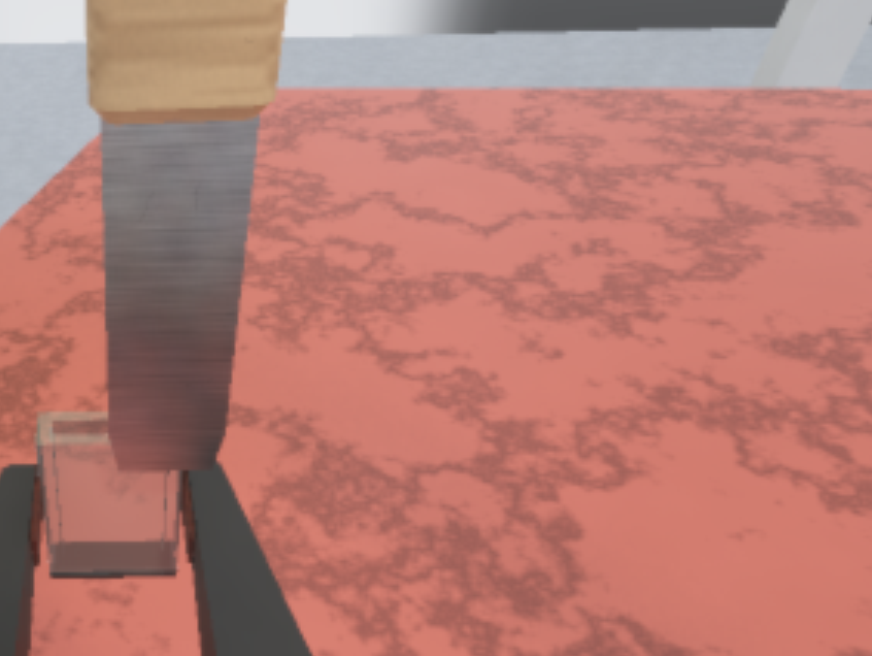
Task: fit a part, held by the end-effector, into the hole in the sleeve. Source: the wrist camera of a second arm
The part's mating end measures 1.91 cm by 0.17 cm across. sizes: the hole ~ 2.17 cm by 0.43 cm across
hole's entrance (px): x=110, y=426
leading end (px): x=165, y=469
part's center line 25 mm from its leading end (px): x=170, y=341
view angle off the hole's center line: 52.3°
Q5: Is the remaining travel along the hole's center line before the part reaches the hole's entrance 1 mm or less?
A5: yes
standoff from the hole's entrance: 0.2 mm
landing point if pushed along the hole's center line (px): x=165, y=470
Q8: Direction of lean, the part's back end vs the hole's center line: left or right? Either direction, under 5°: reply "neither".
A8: neither
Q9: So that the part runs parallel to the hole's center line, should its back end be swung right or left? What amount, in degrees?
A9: 0.2° right
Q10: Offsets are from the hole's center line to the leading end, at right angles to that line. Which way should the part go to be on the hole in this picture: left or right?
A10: left
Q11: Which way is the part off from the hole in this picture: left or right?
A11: right
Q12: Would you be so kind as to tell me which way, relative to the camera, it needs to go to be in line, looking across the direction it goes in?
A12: Away from the camera
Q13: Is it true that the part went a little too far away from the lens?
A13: No
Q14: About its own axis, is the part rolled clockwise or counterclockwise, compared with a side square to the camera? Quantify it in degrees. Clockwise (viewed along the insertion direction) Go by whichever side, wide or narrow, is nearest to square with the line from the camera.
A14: 5.1° counterclockwise
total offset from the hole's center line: 15.6 mm
